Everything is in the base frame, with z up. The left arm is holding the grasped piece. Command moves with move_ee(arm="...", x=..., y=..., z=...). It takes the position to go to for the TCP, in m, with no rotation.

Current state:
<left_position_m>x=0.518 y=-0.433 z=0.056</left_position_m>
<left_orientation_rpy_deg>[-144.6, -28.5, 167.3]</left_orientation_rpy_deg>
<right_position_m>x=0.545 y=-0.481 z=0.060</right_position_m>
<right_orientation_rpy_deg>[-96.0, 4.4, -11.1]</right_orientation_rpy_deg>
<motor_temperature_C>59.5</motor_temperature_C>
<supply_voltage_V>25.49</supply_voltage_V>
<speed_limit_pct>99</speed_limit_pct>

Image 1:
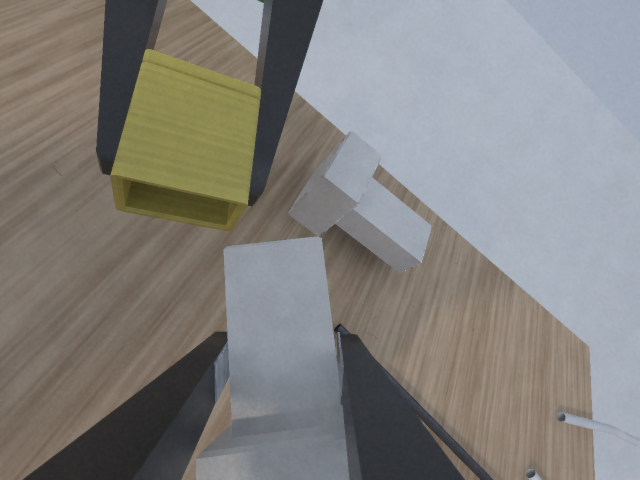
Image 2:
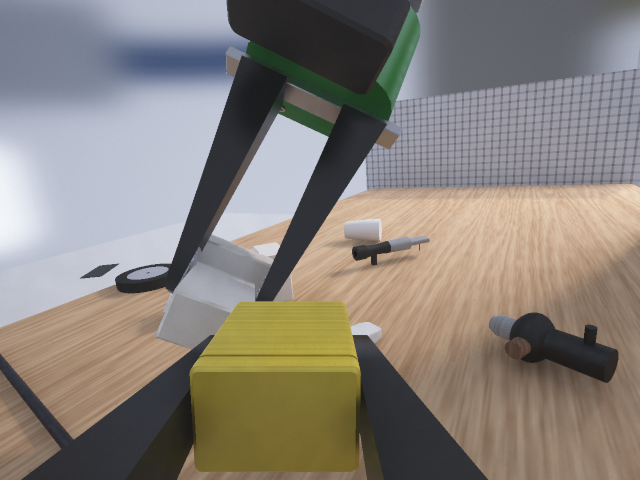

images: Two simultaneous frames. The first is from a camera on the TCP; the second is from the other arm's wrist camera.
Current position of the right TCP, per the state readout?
x=0.545 y=-0.481 z=0.060
